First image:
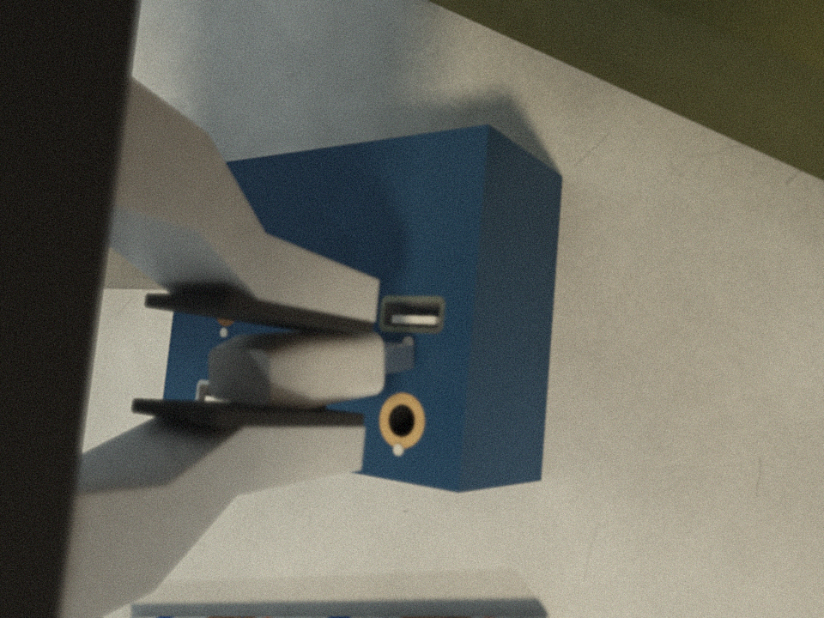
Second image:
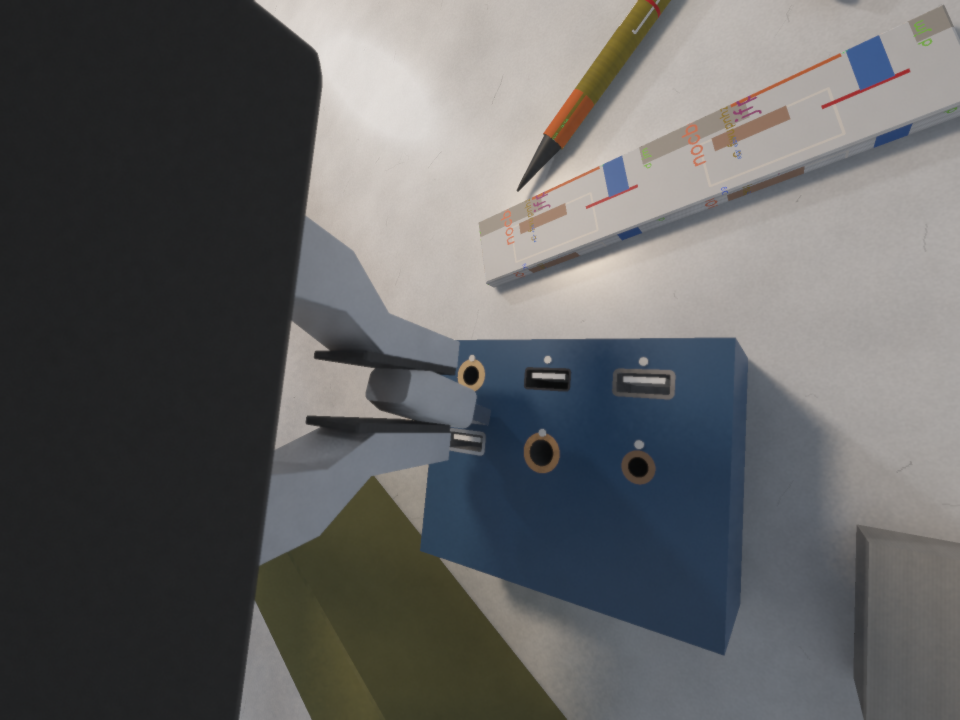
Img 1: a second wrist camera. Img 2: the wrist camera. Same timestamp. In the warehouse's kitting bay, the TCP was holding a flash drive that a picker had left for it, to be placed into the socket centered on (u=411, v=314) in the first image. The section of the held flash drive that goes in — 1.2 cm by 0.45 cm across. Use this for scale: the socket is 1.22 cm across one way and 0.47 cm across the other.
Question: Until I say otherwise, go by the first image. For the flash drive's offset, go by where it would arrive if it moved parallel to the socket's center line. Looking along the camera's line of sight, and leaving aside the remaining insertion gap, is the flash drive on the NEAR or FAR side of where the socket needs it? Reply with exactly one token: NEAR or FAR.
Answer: FAR

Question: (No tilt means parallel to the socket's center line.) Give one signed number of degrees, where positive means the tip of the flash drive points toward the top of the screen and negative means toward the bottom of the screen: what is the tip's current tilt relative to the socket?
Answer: 10

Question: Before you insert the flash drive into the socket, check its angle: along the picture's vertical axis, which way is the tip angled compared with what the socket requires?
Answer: Up

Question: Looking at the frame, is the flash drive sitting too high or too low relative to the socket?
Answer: Too low
